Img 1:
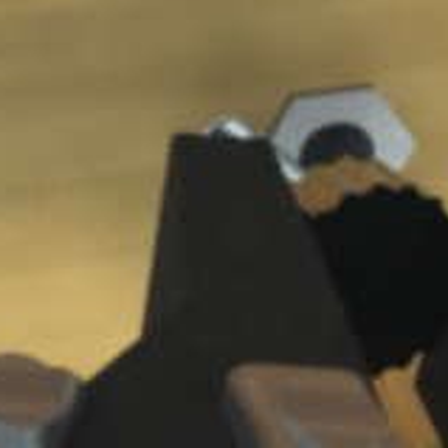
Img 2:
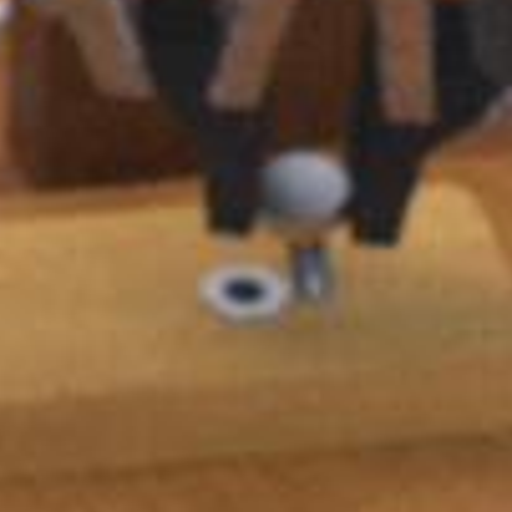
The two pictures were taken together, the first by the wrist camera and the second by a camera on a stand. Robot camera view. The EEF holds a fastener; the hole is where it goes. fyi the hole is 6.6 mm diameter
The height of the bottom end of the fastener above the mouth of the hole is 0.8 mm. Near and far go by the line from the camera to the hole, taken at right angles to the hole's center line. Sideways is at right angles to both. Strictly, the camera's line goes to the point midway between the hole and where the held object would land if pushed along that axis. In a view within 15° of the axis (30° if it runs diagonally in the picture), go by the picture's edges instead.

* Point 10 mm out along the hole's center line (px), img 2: (247, 235)
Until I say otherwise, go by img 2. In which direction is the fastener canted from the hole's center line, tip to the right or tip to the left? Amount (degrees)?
Right, 8 degrees
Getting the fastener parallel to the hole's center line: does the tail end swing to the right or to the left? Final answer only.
Right
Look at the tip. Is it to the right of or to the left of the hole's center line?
Right
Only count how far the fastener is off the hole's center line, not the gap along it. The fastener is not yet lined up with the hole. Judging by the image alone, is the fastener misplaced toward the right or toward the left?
Toward the right
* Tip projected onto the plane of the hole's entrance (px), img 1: (222, 143)
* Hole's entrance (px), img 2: (244, 290)
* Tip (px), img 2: (313, 291)
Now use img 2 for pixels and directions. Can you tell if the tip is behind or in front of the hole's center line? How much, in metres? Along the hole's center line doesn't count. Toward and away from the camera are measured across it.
In front, 0.0001 m
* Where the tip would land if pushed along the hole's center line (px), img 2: (312, 295)
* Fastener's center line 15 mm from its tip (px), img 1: (323, 235)
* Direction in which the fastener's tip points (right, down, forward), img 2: [0.10, 0.71, 0.70]
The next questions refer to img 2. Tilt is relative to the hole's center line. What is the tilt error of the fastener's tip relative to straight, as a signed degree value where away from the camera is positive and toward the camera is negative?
+10°
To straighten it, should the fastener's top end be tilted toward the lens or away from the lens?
Away from the lens, 10 degrees.
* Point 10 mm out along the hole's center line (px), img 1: (387, 229)
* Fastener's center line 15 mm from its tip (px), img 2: (303, 220)
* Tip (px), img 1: (225, 149)
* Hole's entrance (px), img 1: (336, 155)
